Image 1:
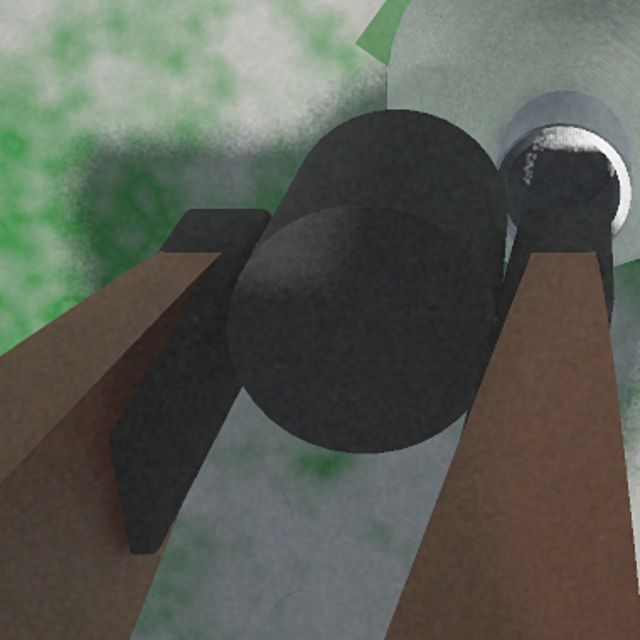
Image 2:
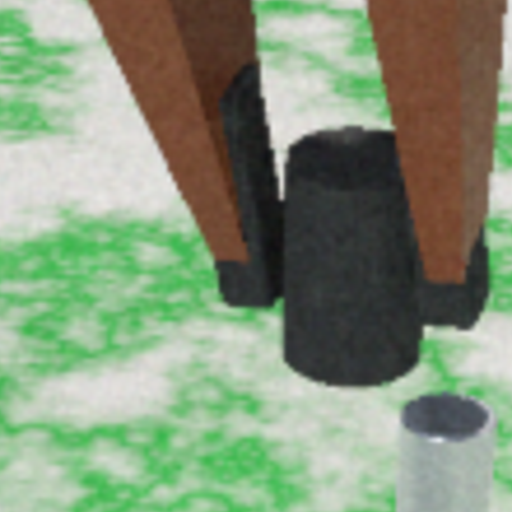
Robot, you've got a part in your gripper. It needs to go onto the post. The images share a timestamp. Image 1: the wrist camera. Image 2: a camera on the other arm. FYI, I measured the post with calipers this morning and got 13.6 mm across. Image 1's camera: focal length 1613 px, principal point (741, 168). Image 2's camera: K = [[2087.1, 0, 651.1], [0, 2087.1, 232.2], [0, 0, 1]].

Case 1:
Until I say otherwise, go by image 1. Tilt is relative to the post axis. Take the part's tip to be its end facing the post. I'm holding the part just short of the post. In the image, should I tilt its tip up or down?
Down

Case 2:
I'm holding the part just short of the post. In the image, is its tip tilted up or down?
Up

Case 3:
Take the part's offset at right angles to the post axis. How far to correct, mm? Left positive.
-15 mm
